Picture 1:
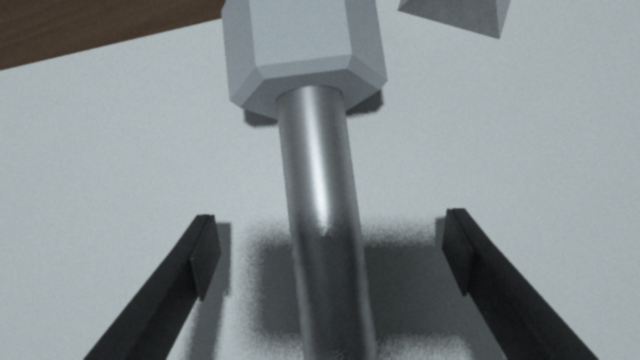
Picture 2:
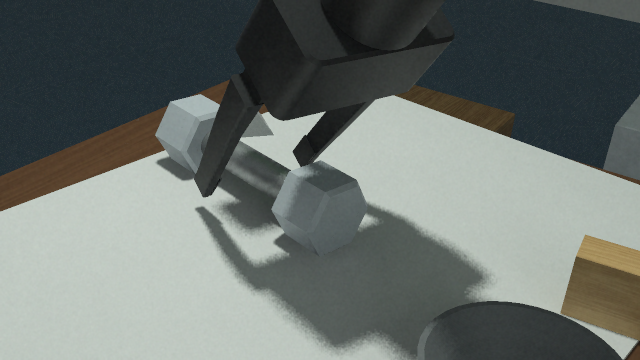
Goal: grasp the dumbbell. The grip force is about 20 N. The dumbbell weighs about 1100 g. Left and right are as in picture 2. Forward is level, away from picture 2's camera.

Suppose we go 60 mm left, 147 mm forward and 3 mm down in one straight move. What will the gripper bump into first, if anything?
The dumbbell
